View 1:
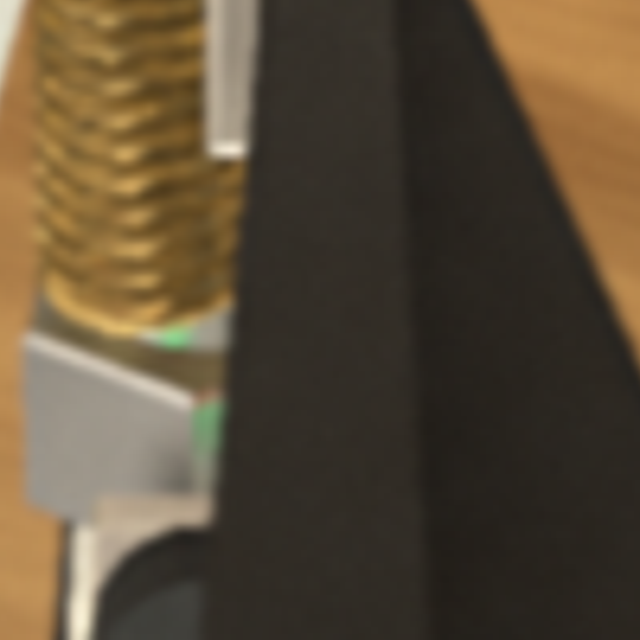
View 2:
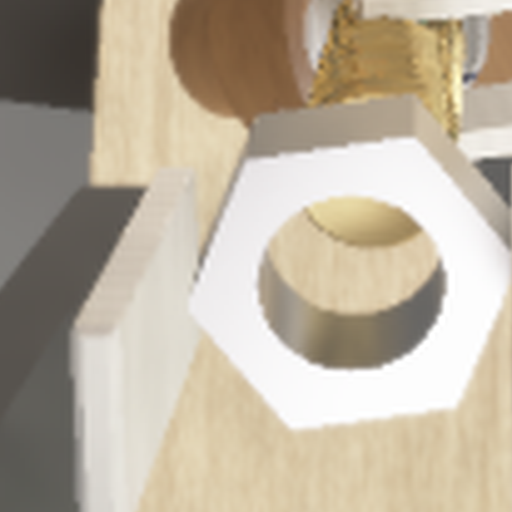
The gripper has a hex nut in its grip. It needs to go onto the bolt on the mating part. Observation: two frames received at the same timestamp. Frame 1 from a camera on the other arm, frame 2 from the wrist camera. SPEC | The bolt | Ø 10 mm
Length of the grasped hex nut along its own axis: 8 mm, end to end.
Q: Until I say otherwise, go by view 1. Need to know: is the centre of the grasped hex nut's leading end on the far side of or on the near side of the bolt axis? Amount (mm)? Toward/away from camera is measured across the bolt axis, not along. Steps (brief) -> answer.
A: View 1: leading end at (210, 281), bolt at (145, 272)
View 2: leading end at (355, 230), bolt at (373, 174)
Let g be the gap along the axis, d the offset away from view 1's camera, and s the offset to the right in view 1
s ≈ 3.0 mm
In view 1 it looks 0.5 mm out along the axis: 0.83 g - 0.56 d + 0.01 s = 0.5
In view 2 it looks -0.5 mm across the axis (right is positive): -0.98 d + 0.21 s = -0.5
Solving: g = 1.3 mm, d = 1.2 mm
Answer: 1.2 mm to the far side
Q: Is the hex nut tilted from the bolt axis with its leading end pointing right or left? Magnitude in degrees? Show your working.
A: Leading end at (210, 281)
10 mm back along its center line: (210, 473)
If it were straight, that would be at (209, 467)
The difference has a component of 0.6 px right
At about 21.32 px/mm, that's 0.6 / 21.32 = 0.0 mm
Its tail end leans asin(0.0 / 10) = 0° that way
Answer: 0°
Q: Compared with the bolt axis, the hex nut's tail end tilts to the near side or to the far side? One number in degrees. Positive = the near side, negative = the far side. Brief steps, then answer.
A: Leading end at (210, 281)
10 mm back along its center line: (210, 473)
If it were straight, that would be at (209, 467)
The difference has a component of 5.9 px to the near side
At about 14.03 px/mm, that's 5.9 / 14.03 = 0.4 mm
Its tail end leans asin(0.4 / 10) = 2° that way, so its leading end points to the far side
Answer: 2
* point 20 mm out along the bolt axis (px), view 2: (351, 304)
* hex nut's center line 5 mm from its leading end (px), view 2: (353, 261)
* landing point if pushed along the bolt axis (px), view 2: (356, 222)
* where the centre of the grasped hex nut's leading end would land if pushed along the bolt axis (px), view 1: (210, 256)
